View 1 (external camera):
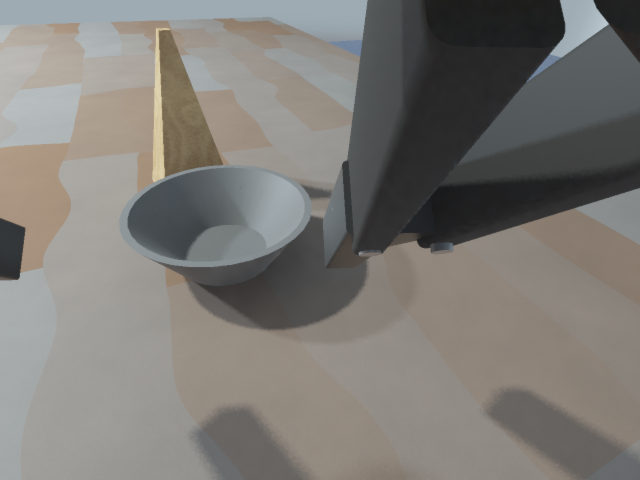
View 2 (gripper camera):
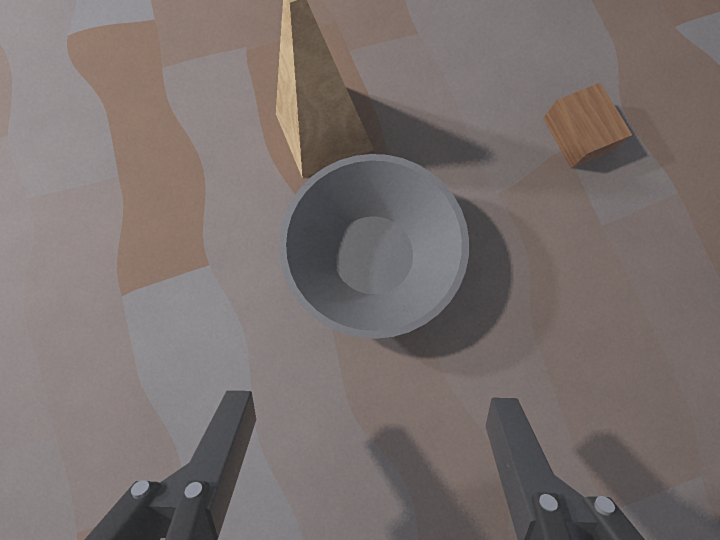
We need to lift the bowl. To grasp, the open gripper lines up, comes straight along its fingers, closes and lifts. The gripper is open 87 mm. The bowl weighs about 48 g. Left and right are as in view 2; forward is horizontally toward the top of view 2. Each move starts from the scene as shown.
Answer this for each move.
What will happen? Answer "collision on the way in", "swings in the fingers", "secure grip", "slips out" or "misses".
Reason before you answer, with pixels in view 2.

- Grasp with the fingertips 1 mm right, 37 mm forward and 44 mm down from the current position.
Open fingertips: [284, 316] and [460, 320]
Their height above the table: 17 mm
Way in: clear.
The fingers overlap it by 17 mm from their tips.
They meet a corner or a slope.
That's too steep for friction to hold.
Answer: slips out

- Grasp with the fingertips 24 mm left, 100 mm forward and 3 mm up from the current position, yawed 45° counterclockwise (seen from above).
Open fingertips: [231, 226] and [385, 88]
Their height above the table: 64 mm
Way in: clear.
Between the pads: nothing. They close 46 mm to the side of it.
Answer: misses
